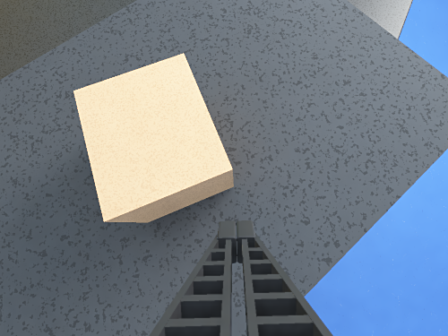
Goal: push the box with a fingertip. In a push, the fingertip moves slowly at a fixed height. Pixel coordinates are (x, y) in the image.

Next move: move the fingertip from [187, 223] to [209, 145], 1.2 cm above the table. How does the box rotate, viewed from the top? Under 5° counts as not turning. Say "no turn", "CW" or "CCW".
CCW
